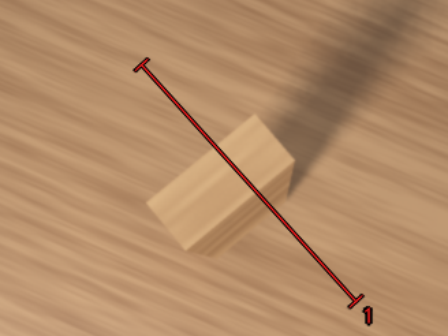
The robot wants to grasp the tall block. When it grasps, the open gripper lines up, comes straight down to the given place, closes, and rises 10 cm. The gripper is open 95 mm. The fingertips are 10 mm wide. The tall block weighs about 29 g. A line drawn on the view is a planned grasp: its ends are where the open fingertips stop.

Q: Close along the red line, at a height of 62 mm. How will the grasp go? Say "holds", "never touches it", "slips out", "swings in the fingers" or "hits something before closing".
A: holds
